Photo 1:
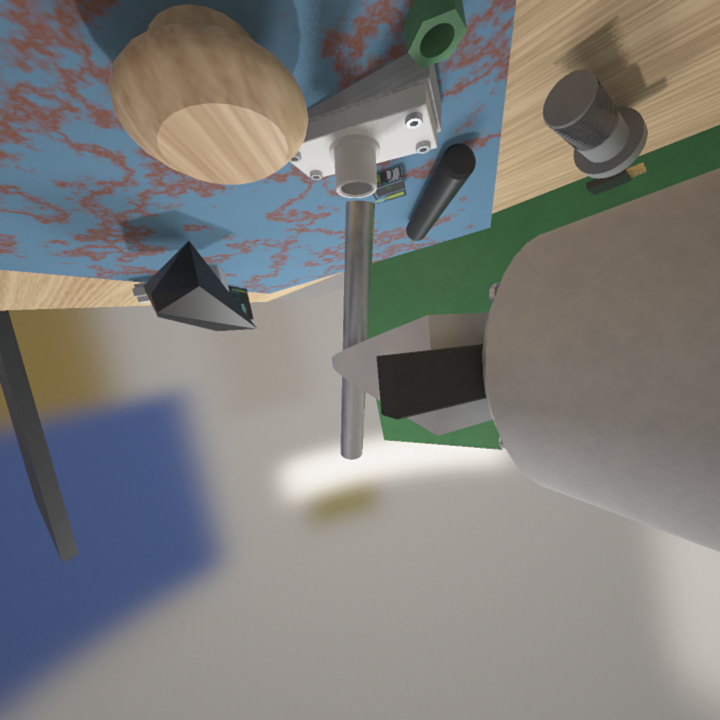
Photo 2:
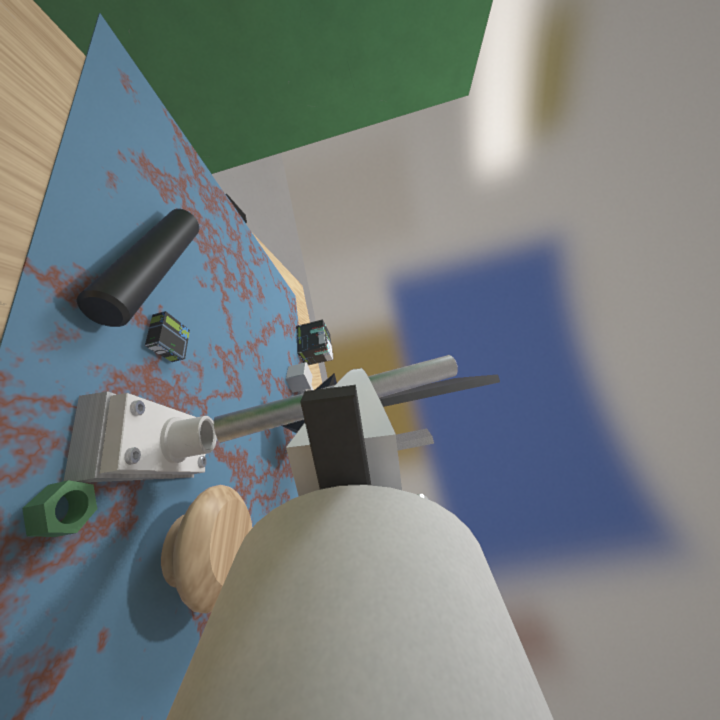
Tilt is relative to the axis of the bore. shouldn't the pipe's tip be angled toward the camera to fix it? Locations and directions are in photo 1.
no
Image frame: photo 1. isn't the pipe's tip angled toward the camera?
yes
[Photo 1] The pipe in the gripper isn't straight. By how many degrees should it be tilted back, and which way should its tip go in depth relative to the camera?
10°, tip away from the camera
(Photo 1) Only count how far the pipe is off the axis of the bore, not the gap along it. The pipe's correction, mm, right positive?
-2 mm
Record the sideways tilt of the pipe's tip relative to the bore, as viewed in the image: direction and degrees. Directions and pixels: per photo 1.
Right, 5°
